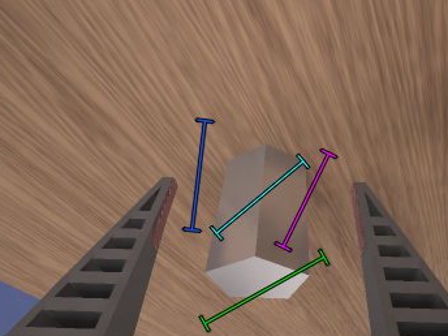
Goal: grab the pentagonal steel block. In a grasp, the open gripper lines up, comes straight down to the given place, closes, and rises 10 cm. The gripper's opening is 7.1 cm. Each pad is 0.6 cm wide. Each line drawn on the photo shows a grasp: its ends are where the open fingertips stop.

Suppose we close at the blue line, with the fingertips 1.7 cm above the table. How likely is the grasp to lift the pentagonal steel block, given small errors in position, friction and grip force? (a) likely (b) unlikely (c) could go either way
b
